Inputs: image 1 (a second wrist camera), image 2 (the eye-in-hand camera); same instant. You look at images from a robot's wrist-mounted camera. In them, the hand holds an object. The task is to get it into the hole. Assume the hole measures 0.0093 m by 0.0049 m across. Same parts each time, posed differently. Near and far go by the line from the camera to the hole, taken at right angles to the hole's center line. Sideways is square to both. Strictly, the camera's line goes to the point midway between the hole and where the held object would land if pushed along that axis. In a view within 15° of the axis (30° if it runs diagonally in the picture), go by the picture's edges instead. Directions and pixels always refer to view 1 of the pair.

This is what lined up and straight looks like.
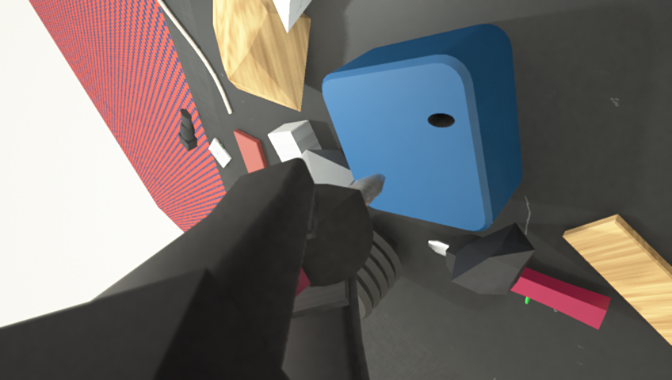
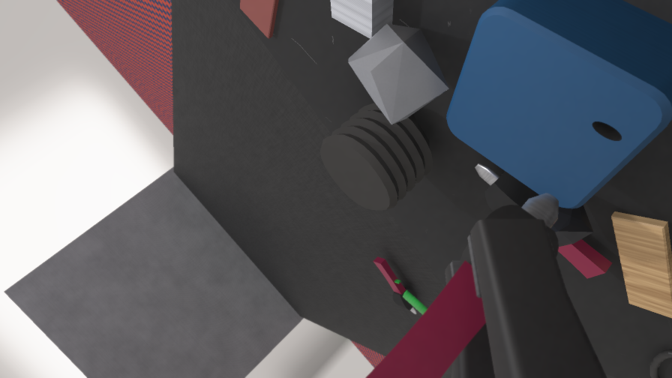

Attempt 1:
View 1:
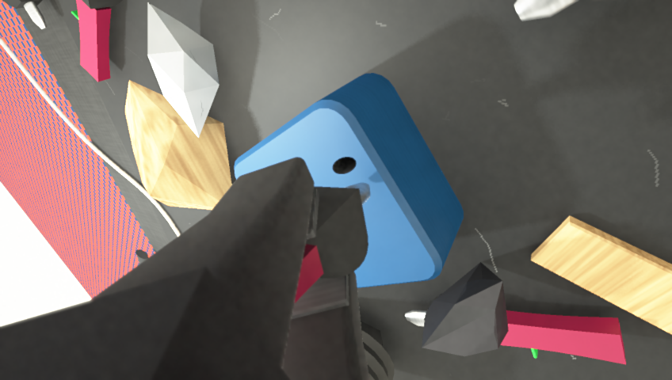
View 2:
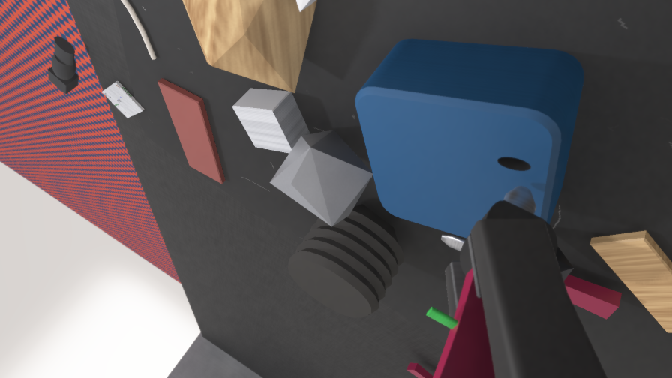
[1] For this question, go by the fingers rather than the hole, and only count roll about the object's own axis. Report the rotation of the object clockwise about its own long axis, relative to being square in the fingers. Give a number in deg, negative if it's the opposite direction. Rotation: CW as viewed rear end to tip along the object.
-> 5
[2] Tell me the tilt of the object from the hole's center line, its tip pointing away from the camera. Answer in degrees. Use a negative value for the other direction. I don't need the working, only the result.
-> 5
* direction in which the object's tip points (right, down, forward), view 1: [0.49, -0.45, 0.75]
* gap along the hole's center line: 2 mm

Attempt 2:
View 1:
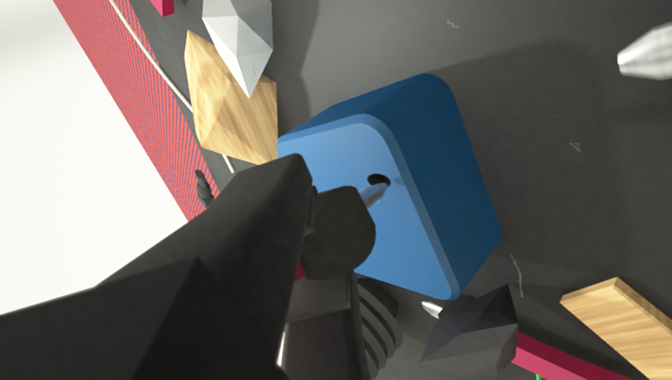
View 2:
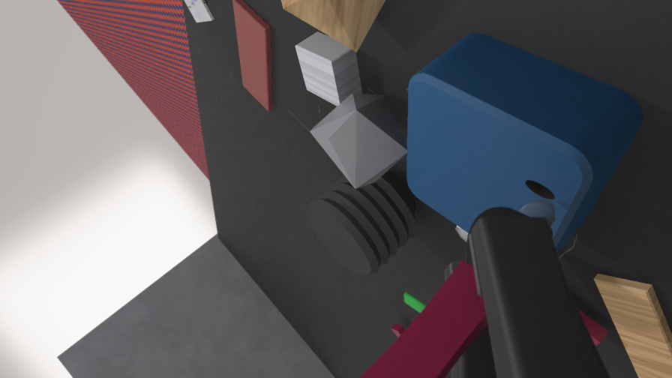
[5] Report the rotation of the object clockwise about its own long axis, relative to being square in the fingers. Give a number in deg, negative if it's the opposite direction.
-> -18
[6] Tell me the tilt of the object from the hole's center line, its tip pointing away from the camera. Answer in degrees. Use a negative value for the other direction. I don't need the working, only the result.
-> 5
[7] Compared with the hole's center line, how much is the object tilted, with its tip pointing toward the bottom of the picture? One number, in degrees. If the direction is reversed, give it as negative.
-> 3
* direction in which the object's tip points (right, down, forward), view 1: [0.69, -0.47, 0.55]
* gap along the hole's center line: 3 mm

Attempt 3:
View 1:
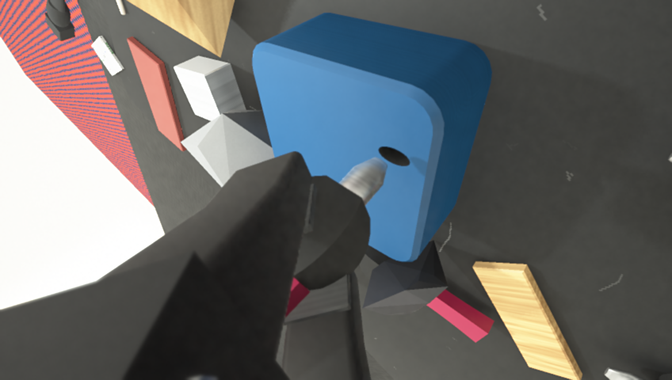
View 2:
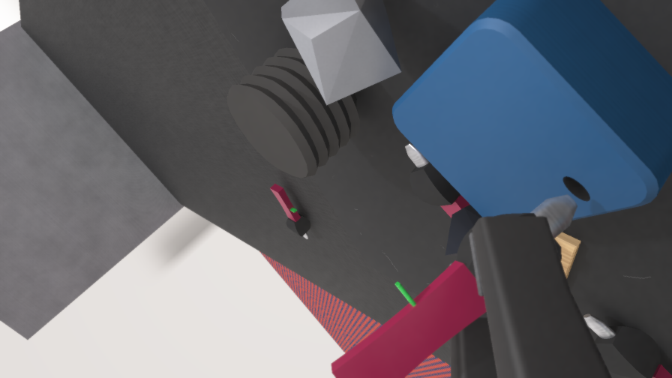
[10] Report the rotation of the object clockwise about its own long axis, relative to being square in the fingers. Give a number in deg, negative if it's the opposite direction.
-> 22
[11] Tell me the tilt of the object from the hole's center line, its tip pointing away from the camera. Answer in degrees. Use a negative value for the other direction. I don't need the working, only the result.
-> -17
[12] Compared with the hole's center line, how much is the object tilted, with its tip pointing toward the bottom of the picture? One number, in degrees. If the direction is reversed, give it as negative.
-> -4
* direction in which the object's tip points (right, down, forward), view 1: [0.65, -0.72, 0.24]
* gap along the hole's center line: 6 mm

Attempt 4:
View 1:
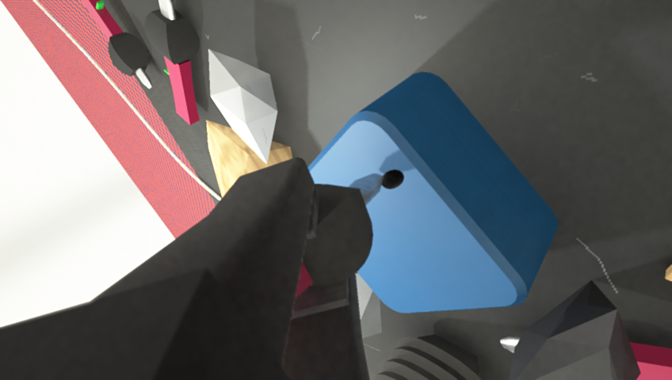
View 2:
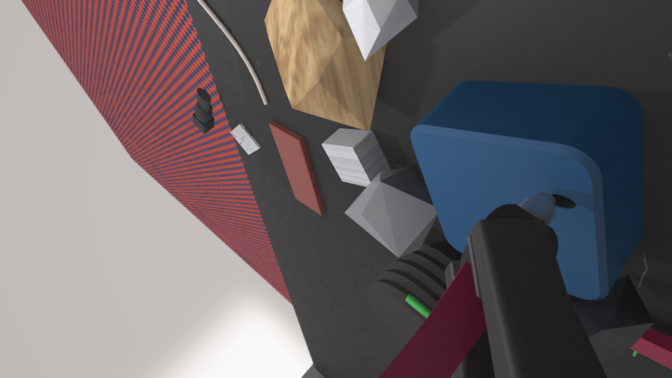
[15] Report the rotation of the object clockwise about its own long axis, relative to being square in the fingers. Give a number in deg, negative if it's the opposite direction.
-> 0
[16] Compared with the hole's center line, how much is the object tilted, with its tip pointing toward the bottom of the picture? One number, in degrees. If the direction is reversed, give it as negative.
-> -1
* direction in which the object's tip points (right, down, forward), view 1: [0.63, -0.56, 0.54]
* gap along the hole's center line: 2 mm

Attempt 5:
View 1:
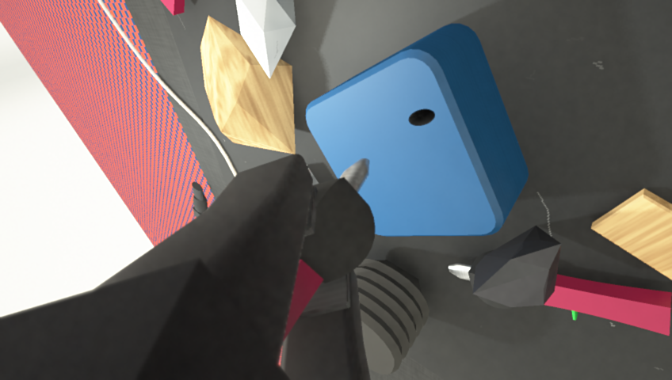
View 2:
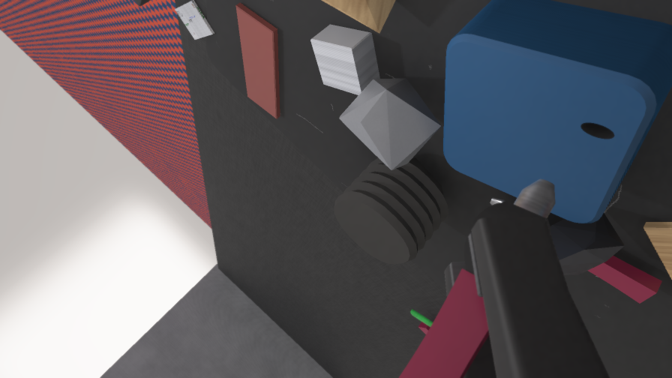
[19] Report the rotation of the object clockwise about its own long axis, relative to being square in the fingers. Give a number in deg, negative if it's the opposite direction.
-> -15
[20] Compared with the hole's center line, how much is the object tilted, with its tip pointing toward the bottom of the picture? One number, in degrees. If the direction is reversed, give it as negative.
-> -13
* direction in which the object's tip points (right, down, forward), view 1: [0.47, -0.73, 0.50]
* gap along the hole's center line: 26 mm
